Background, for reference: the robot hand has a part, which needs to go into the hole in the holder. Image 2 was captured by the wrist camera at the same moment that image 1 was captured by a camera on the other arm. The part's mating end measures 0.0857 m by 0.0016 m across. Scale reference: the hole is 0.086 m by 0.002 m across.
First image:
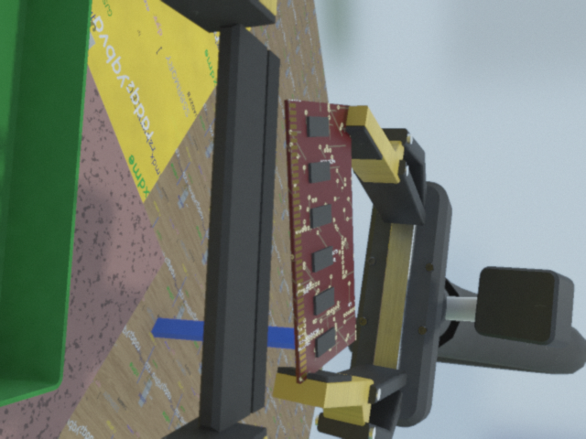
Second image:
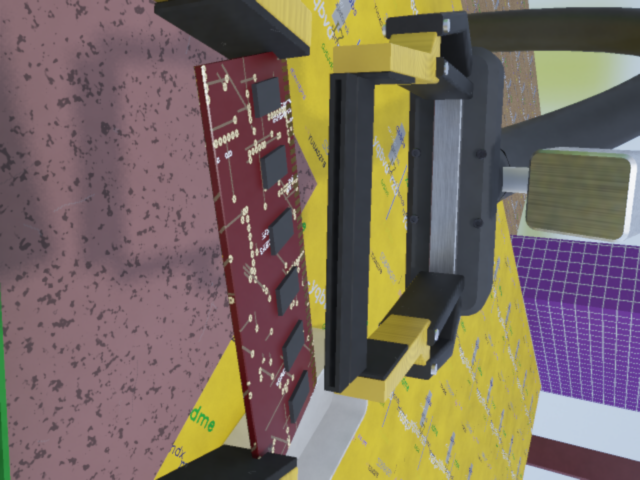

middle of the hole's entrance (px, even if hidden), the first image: (263, 228)
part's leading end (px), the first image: (292, 247)
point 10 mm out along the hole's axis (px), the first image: (279, 231)
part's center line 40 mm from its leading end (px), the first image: (349, 226)
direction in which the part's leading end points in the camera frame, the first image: [-0.51, 0.14, -0.85]
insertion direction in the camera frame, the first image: [-0.38, -0.08, -0.92]
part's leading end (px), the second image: (300, 233)
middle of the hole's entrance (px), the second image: (334, 239)
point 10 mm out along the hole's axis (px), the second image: (320, 244)
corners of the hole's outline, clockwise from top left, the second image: (334, 86), (341, 85), (335, 381), (328, 380)
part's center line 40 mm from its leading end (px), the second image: (237, 311)
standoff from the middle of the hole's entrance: 21.1 mm
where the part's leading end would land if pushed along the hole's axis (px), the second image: (333, 224)
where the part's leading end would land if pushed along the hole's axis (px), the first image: (261, 244)
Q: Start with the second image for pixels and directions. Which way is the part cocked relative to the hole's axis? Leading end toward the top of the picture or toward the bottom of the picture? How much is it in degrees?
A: up, 15 deg
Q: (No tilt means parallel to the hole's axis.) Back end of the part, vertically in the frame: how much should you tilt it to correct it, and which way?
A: 15°, up
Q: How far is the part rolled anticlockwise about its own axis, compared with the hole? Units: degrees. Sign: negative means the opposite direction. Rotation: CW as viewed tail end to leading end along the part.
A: 1
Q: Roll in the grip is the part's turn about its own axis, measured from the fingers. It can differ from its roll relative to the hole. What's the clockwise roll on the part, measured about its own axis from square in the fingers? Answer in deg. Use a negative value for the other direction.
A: 0
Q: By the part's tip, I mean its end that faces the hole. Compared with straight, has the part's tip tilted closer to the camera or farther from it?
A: Farther from the camera.
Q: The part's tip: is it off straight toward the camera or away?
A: Away, by 4°.
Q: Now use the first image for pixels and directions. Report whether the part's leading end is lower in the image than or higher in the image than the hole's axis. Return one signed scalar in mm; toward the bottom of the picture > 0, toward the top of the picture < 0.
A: 4.1
